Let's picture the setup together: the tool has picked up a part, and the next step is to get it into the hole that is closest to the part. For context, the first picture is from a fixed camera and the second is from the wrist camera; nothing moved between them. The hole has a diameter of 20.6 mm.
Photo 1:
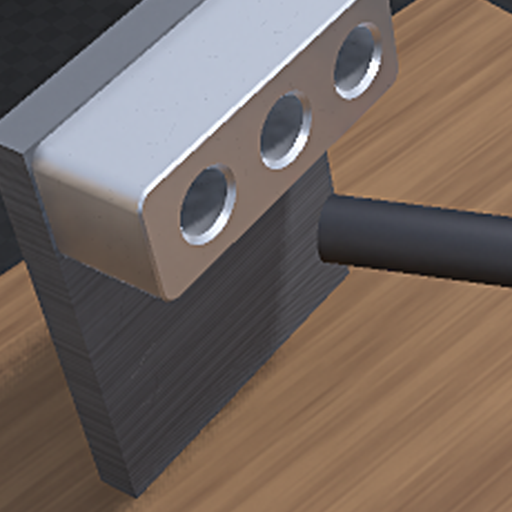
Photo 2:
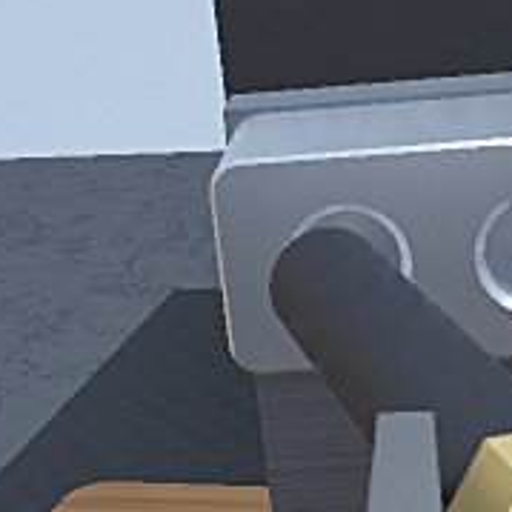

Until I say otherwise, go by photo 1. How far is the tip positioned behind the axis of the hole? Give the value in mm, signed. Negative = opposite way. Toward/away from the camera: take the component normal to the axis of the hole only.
-9
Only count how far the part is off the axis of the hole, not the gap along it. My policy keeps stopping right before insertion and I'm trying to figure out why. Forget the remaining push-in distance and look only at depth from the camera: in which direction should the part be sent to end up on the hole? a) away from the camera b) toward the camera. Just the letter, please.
a
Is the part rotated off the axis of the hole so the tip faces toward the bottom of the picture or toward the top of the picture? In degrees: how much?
down, 14°
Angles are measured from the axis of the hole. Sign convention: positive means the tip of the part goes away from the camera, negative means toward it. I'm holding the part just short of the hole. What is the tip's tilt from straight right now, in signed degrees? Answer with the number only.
-11
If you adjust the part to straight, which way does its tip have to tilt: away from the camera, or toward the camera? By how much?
Away from the camera, 11 degrees
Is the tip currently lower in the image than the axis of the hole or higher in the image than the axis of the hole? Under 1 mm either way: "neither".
higher
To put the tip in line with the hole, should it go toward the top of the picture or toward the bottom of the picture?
down
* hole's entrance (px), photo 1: (208, 204)
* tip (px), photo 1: (329, 228)
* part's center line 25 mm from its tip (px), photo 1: (418, 240)
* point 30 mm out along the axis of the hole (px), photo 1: (293, 240)
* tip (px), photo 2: (327, 284)
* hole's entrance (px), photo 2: (347, 266)
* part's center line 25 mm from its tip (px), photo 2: (372, 335)
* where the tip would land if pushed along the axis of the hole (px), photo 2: (340, 206)
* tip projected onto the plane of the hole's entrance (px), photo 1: (199, 174)
